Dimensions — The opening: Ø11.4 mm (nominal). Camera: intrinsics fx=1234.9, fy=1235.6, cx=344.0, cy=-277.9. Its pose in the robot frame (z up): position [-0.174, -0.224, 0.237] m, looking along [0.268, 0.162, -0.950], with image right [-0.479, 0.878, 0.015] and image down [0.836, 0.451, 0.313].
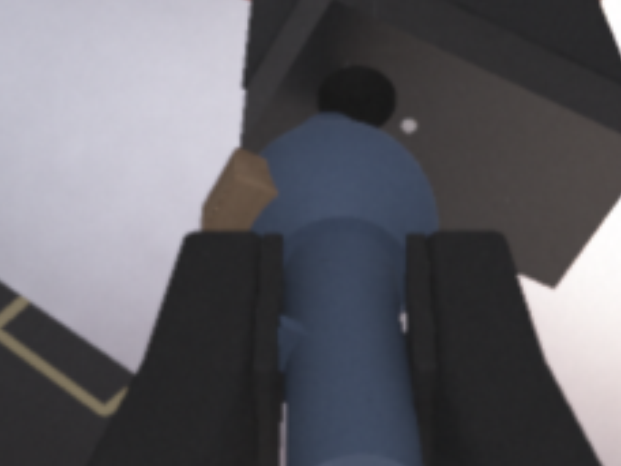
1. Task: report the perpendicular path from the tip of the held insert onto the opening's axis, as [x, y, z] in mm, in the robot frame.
[-3.9, 2.5, 0.0]

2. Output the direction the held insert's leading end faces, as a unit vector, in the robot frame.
[0.08, 0.00, -1.00]

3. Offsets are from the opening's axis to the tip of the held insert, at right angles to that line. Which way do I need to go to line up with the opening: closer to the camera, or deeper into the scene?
Closer to the camera.

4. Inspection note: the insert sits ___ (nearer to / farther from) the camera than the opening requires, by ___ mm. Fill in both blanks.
Farther from, 2.1 mm

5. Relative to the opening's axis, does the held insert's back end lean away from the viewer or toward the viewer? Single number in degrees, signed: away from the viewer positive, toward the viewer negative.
-4

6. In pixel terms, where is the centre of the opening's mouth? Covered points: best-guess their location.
x=356, y=100

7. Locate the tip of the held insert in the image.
x=328, y=143

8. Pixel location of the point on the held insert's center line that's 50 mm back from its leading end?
x=351, y=437

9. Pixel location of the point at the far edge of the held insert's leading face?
x=329, y=173

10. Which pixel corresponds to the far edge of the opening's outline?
x=357, y=134

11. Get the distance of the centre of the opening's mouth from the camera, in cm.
18.3 cm

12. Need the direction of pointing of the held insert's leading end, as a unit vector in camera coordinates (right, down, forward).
[-0.06, -0.24, 0.97]

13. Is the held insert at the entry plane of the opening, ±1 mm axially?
no

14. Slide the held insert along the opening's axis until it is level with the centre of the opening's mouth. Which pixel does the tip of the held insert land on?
x=328, y=113
